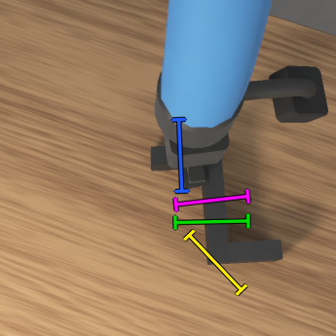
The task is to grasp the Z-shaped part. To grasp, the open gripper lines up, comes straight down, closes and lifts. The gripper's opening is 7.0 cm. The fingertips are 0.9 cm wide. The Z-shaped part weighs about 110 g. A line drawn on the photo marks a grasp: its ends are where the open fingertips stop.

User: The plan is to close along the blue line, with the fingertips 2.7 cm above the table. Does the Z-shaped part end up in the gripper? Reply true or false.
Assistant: true
